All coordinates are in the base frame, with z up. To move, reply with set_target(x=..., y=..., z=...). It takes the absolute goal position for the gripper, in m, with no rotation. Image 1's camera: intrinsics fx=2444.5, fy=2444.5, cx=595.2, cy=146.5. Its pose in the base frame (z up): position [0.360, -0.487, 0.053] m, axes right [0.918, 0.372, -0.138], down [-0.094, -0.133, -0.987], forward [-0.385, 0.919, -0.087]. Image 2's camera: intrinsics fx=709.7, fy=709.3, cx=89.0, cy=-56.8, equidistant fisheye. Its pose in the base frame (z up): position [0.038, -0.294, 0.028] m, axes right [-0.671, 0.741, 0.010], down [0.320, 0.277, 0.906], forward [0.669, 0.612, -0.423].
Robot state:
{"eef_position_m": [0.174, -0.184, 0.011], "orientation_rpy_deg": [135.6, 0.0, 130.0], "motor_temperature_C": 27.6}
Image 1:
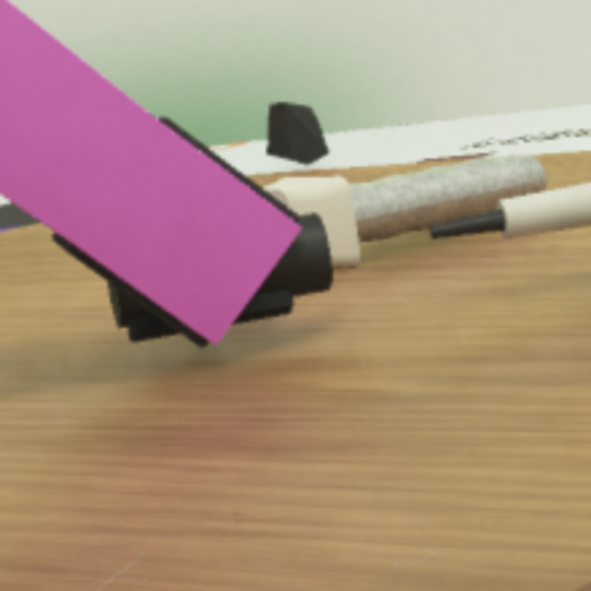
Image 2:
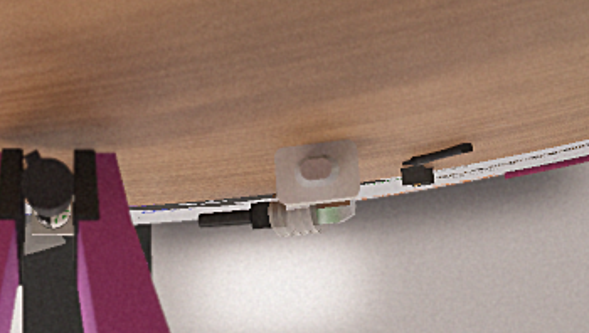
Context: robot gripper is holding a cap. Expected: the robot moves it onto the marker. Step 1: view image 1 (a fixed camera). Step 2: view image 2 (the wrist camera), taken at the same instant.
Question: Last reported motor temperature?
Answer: 27.6 C
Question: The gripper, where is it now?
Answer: [0.174, -0.184, 0.011]
